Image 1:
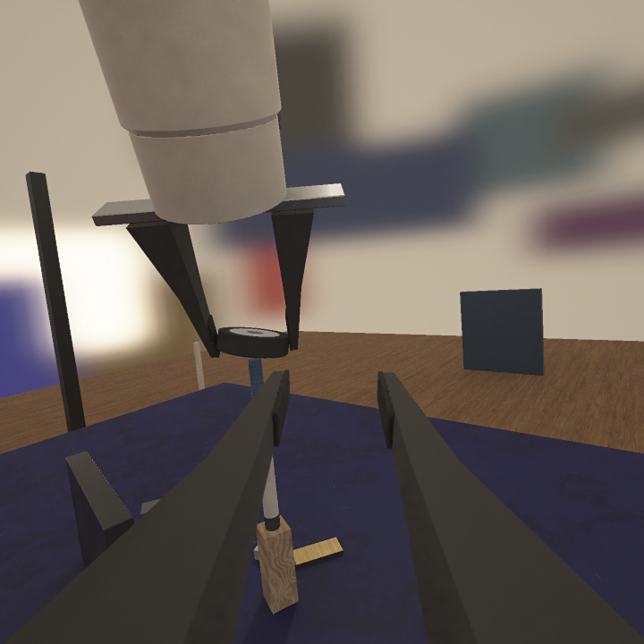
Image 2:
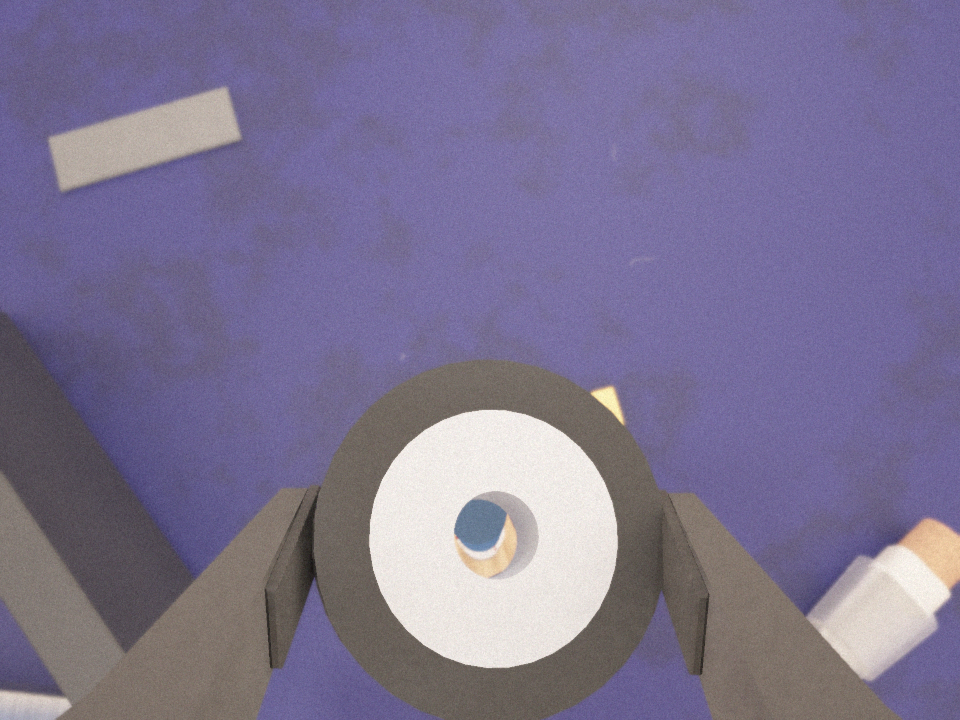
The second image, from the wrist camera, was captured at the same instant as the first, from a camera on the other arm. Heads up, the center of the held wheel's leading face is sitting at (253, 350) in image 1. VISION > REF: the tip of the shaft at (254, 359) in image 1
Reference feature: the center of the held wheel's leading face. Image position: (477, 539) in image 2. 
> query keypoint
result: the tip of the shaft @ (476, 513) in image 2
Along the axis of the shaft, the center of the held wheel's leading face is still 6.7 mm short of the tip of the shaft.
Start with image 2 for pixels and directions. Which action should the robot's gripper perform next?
Swing the held wheel's back end 12° left, pivoting on its leading end. Move the held wheel 4.1 mm up in the image. Then slide it straight on.
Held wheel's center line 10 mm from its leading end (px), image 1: (254, 336)
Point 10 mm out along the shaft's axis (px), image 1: (252, 345)
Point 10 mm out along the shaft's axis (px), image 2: (476, 509)
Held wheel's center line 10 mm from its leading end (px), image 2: (492, 535)
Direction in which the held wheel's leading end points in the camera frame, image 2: [-0.19, 0.23, 0.95]
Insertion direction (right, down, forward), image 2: [0.01, 0.22, 0.98]
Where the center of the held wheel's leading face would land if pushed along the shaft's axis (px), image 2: (478, 540)
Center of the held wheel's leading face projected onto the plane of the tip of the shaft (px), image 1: (254, 360)

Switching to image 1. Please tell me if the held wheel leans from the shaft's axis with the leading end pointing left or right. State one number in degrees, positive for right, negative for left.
-12

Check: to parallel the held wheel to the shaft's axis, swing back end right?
No
